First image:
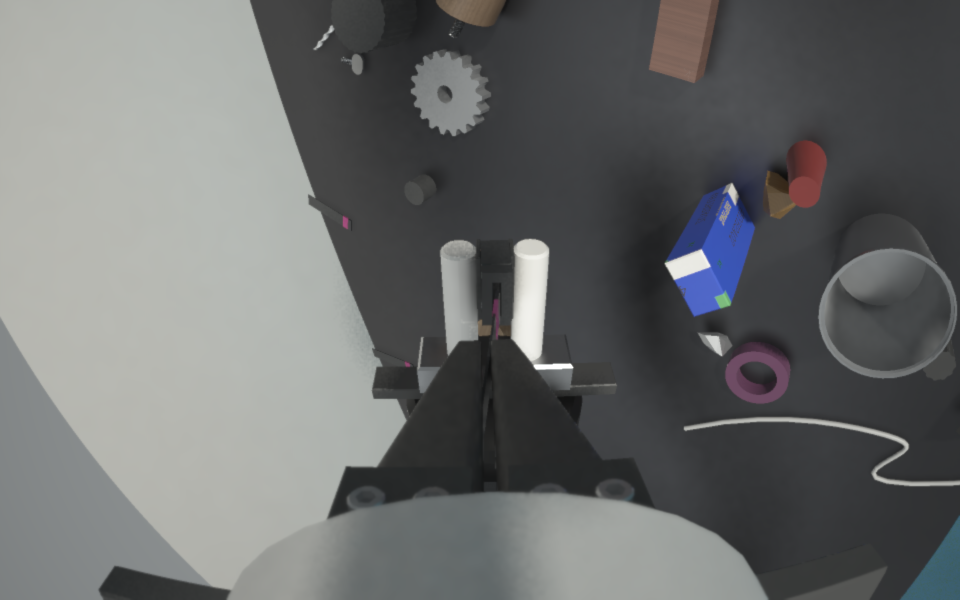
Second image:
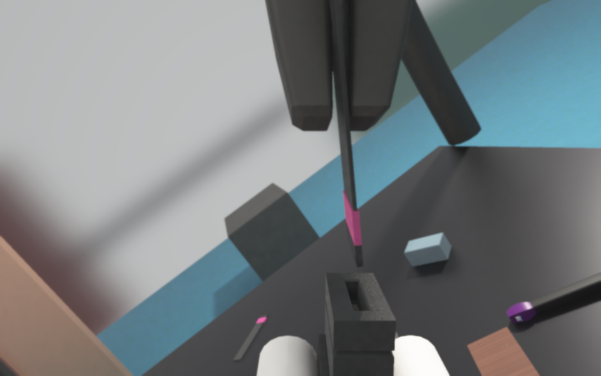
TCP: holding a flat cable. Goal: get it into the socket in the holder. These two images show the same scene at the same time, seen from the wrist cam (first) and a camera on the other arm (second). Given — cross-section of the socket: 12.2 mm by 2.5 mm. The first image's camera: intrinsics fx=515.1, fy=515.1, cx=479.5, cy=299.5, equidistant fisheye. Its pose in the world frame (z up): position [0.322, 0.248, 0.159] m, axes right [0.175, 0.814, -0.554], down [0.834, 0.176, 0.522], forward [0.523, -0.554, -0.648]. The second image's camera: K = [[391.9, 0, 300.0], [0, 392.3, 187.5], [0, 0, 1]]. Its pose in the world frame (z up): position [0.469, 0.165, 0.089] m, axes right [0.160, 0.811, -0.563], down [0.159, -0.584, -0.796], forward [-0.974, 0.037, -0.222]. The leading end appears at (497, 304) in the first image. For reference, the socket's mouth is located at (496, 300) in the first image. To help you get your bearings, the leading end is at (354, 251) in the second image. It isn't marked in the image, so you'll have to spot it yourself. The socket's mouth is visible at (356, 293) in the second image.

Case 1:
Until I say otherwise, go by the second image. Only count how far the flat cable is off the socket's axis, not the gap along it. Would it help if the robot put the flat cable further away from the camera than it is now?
No
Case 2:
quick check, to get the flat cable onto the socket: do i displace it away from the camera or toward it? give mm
toward the camera, 3 mm
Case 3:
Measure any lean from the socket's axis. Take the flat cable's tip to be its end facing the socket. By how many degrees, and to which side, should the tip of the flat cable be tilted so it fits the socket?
6° to the left
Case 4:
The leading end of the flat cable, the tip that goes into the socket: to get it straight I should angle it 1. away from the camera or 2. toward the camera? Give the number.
2
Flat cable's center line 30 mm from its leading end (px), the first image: (487, 382)
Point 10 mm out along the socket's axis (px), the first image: (498, 318)
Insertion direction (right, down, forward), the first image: [-0.01, -0.53, 0.85]
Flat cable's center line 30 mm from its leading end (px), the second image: (339, 79)
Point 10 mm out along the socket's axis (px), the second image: (357, 238)
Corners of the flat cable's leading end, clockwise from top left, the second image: (347, 239), (353, 238), (363, 266), (356, 267)
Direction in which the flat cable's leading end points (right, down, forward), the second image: [0.12, 0.94, 0.31]
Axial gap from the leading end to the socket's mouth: 7 mm
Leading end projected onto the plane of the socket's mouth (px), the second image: (354, 287)
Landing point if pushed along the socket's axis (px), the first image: (497, 292)
